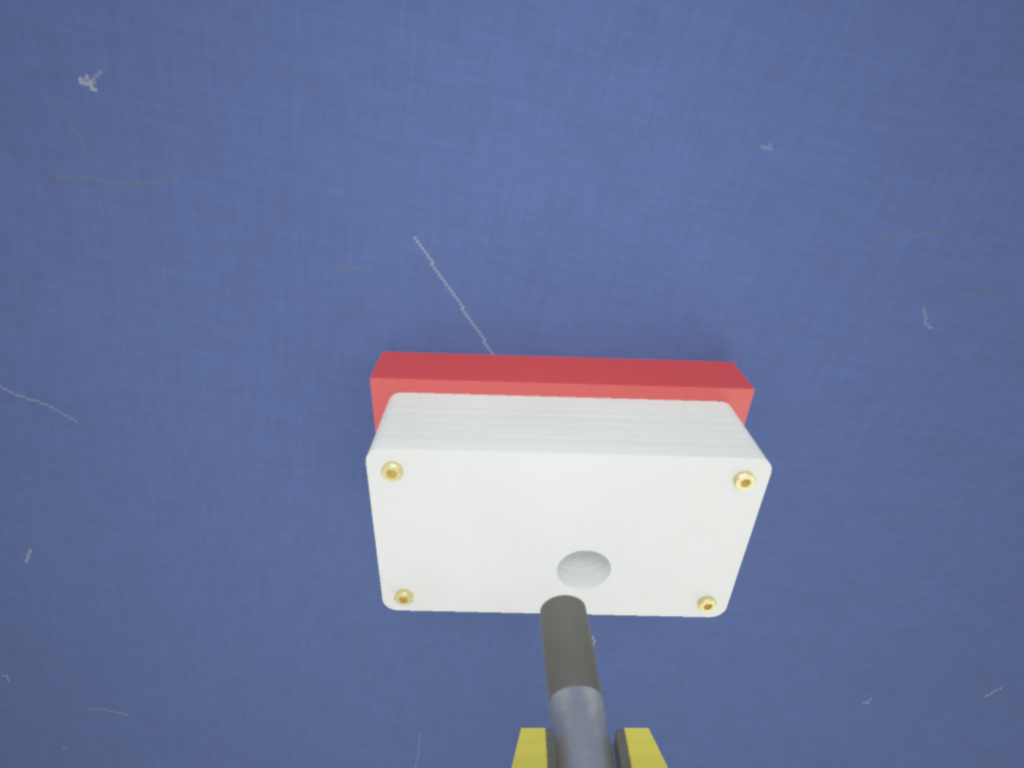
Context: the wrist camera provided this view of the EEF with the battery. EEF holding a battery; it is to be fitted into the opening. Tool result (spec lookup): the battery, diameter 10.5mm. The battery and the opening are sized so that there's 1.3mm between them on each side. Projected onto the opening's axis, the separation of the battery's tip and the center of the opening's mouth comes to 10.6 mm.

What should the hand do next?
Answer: Swing the battery's tail end 2 deg left, pivoting on its tip. Move the battery 0.60 cm right. Then slide it straight in.
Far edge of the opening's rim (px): [585, 588]
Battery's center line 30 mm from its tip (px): [582, 753]
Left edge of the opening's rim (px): [556, 572]
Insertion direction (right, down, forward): [0.00, -0.48, 0.88]
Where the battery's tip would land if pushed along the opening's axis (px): [559, 572]
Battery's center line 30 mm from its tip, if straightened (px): [576, 753]
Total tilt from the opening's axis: 2 deg
